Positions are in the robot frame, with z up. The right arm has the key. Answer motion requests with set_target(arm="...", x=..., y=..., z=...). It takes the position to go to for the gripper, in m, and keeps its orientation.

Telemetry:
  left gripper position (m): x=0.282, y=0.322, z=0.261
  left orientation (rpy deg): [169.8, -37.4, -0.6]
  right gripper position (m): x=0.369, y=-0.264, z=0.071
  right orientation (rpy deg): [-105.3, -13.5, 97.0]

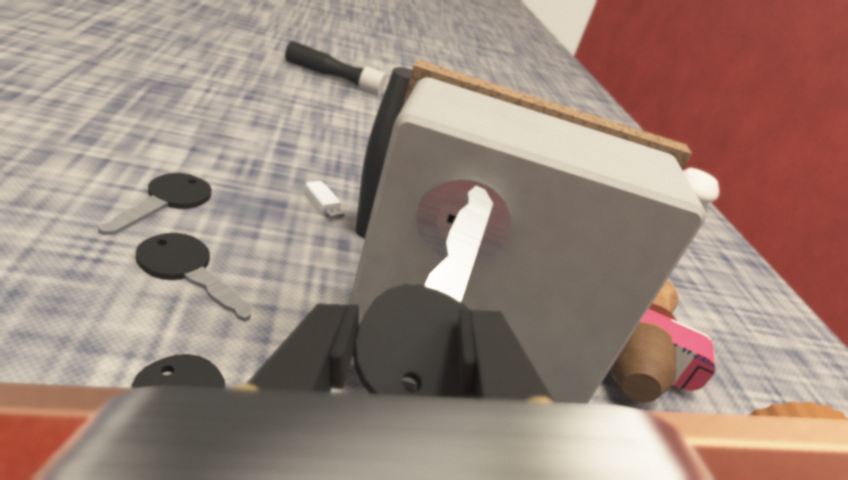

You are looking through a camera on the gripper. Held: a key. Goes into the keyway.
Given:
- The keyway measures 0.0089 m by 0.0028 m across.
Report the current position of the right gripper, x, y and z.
x=0.369, y=-0.264, z=0.071

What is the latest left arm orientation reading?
[169.8, -37.4, -0.6]
